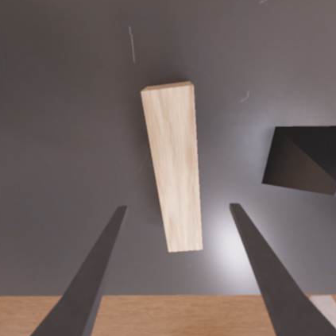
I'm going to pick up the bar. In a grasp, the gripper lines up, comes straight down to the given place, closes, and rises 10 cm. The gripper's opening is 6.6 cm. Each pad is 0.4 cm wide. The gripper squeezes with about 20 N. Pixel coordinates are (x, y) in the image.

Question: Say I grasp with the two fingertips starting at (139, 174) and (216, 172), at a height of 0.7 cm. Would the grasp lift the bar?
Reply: Yes.
